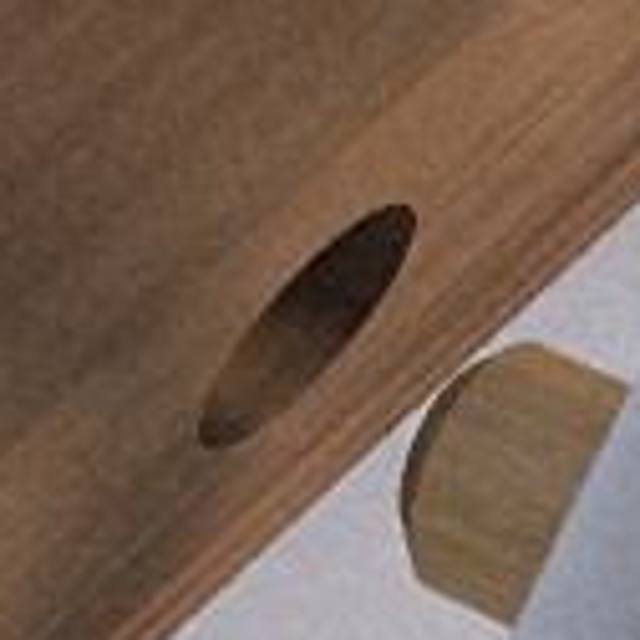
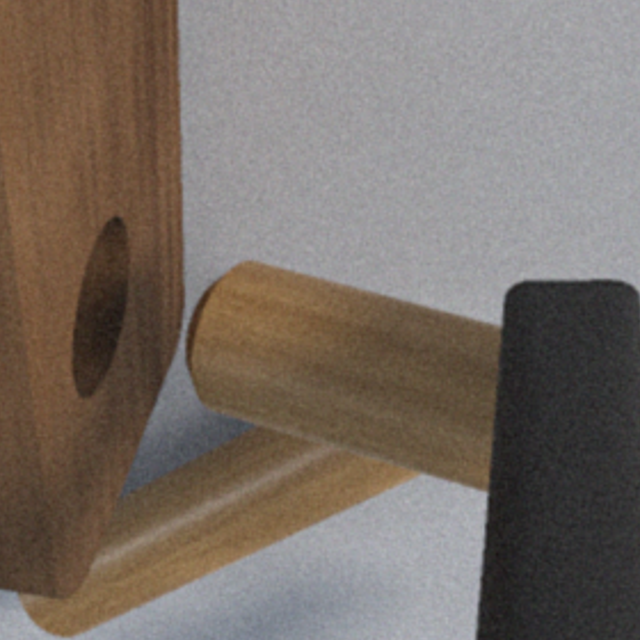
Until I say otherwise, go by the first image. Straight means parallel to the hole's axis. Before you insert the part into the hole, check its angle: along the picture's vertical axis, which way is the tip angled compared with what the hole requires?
Down
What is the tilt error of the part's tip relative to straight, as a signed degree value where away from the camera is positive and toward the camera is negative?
+11.7°
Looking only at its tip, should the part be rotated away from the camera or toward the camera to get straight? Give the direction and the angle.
Toward the camera, 11.7°
